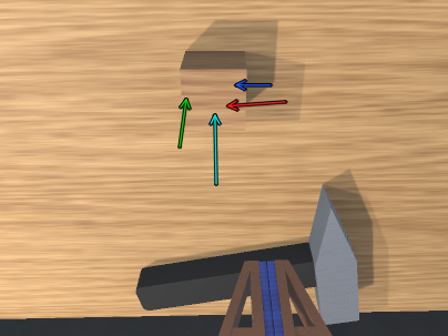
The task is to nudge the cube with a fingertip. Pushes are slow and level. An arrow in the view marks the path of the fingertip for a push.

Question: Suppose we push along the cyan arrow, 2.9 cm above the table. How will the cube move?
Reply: It slides along with almost no turn.
